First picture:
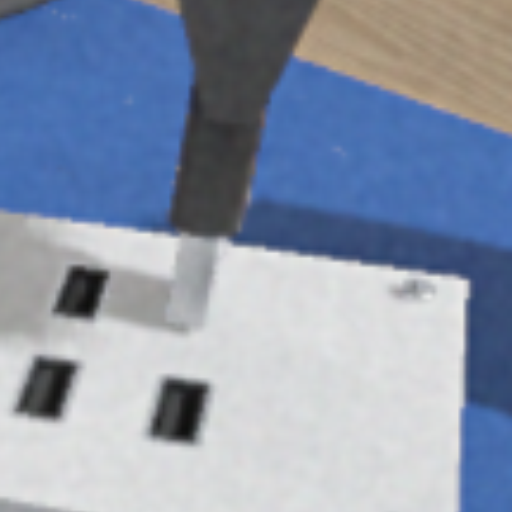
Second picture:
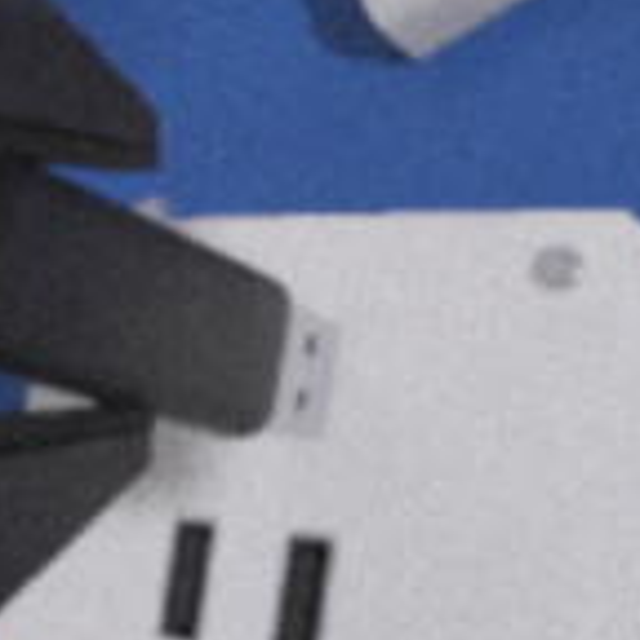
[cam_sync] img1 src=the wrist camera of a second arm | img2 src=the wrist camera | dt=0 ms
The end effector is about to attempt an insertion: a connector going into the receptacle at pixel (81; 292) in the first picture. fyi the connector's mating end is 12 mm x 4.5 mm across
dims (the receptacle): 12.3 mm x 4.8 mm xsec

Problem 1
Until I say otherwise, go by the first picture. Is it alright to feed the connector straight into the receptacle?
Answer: No. Swing the connector's tail end 2 degrees to the left, pivoting on its tip. Shift the connector 12.5 mm to the left and 1.4 mm further from the camera. Then slide it straight in.
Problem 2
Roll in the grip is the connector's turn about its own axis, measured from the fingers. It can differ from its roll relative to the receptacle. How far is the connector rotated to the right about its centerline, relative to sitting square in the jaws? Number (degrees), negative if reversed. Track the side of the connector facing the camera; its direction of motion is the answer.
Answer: -2
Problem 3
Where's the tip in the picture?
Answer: (191, 302)
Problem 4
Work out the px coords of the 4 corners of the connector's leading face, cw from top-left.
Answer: (180, 274), (219, 282), (203, 331), (163, 323)
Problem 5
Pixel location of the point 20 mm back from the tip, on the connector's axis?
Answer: (221, 144)
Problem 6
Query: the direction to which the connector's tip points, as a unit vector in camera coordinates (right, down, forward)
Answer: [-0.04, 0.85, 0.53]
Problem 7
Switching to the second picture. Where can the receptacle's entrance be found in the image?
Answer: (218, 375)
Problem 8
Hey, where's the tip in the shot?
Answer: (315, 382)
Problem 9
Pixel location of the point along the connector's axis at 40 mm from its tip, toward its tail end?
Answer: (48, 282)
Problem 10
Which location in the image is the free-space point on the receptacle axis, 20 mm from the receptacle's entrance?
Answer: (93, 335)
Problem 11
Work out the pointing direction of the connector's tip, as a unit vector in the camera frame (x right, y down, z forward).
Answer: [0.57, 0.23, 0.79]
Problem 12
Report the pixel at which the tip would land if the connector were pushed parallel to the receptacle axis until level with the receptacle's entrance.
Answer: (320, 384)
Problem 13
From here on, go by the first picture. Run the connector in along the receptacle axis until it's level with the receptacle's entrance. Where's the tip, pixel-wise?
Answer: (190, 310)
